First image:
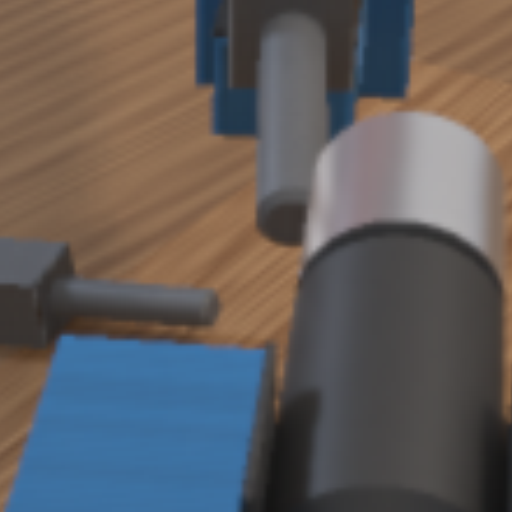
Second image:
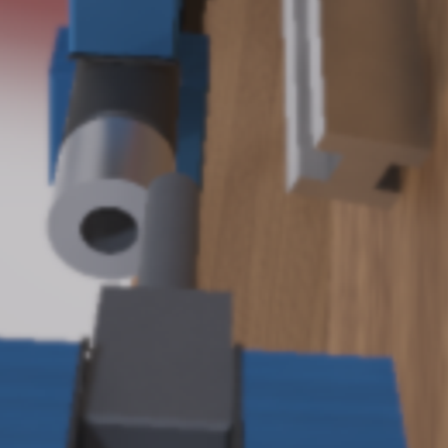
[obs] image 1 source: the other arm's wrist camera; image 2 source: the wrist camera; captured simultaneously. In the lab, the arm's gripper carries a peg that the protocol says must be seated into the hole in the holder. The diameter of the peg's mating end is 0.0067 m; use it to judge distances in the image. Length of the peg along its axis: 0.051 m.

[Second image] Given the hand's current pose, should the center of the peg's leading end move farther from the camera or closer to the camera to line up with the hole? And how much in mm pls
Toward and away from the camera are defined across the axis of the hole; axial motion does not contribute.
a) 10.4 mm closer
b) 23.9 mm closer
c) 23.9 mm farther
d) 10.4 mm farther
d

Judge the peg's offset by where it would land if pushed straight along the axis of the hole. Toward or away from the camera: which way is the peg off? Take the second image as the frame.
Toward the camera

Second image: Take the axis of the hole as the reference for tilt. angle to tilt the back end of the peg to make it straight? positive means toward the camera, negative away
-6°

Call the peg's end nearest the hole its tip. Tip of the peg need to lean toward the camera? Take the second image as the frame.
Yes

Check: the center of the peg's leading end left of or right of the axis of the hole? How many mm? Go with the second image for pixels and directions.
7.7 mm right

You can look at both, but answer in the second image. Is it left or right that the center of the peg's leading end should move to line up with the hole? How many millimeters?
7.7 mm left

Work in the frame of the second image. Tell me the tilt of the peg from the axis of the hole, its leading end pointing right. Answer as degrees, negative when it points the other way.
+1
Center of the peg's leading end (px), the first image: (292, 223)
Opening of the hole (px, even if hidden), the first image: (408, 192)
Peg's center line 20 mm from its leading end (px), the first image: (292, 94)
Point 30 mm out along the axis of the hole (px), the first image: (422, 8)
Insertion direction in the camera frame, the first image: [-0.02, 0.47, -0.88]
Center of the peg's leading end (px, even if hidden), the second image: (174, 192)
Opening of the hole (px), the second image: (109, 230)
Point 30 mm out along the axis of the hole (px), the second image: (89, 397)
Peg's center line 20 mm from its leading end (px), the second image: (167, 284)
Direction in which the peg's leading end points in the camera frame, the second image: [0.02, -0.37, 0.93]
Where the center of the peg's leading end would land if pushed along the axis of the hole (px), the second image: (175, 169)
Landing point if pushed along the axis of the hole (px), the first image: (286, 259)

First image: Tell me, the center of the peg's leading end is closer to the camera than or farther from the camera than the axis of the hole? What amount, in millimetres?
8.6 mm farther

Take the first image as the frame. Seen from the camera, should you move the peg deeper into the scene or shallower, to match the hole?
Shallower
